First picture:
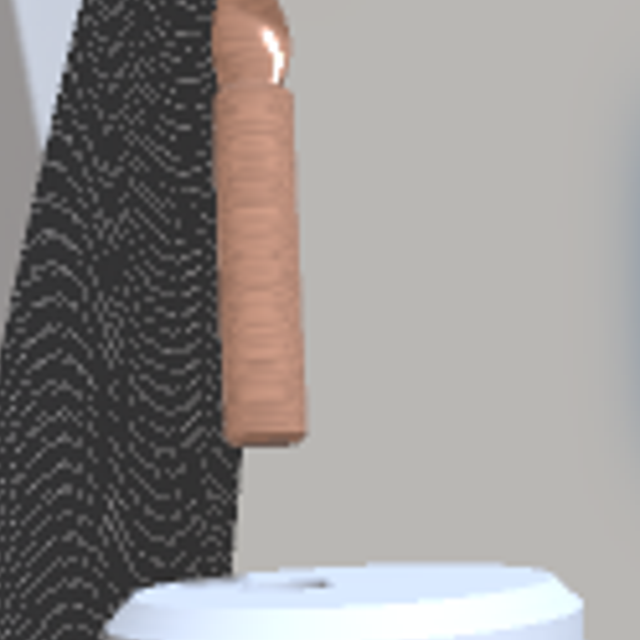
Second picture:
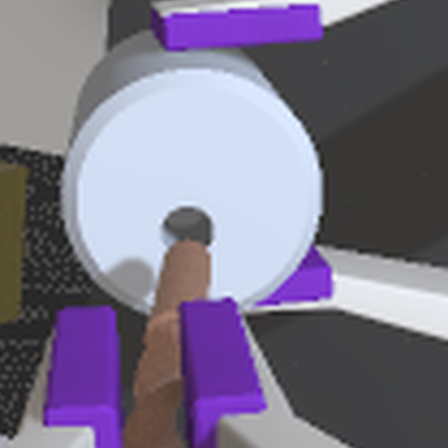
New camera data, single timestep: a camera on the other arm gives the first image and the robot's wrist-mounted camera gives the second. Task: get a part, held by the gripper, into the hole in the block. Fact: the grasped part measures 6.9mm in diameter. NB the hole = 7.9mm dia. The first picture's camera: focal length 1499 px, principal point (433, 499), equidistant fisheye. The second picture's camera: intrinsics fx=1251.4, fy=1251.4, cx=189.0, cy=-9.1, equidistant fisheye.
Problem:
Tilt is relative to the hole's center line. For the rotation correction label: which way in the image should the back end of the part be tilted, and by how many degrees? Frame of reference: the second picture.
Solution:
Right, 6°
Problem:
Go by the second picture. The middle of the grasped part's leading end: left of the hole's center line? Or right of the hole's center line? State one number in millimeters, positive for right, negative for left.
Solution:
-1
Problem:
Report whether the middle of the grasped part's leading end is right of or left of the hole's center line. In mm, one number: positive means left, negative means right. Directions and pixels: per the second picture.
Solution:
+1
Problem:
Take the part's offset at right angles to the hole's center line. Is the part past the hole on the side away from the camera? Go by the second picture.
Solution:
Yes
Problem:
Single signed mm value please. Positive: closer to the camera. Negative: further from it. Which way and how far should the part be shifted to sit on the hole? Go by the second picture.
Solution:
1
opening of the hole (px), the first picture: (287, 585)
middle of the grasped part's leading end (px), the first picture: (266, 444)
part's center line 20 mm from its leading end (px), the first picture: (256, 208)
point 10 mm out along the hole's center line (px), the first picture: (280, 463)
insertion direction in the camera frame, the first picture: [0.05, 1.00, 0.04]
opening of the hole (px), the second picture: (187, 231)
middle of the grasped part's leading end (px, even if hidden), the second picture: (187, 262)
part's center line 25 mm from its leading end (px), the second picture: (176, 324)
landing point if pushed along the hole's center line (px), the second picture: (183, 239)
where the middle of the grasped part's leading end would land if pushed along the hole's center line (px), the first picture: (273, 585)
